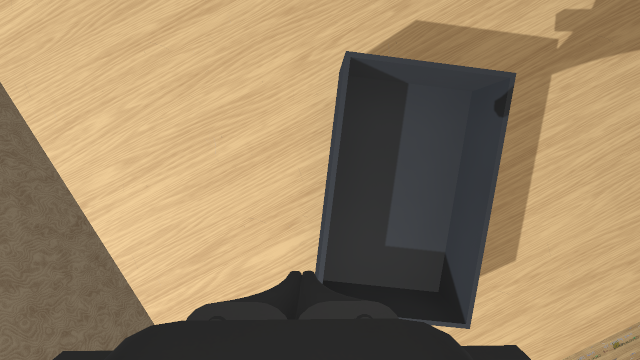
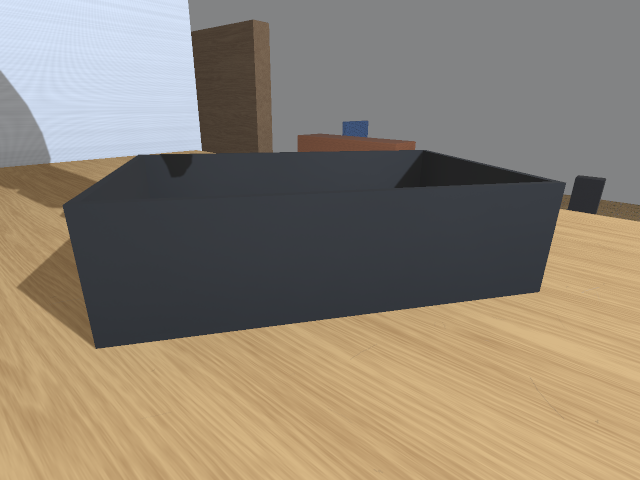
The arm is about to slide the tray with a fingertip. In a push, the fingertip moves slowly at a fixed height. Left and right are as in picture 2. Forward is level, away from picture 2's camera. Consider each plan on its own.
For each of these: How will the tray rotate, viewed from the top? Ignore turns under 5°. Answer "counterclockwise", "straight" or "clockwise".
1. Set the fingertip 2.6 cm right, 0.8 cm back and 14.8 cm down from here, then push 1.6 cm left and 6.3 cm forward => counterclockwise
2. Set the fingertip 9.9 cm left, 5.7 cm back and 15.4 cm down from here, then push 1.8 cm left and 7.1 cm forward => clockwise
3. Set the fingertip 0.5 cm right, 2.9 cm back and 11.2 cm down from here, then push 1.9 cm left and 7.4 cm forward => counterclockwise
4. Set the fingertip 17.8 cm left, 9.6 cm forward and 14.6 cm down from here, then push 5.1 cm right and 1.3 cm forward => clockwise
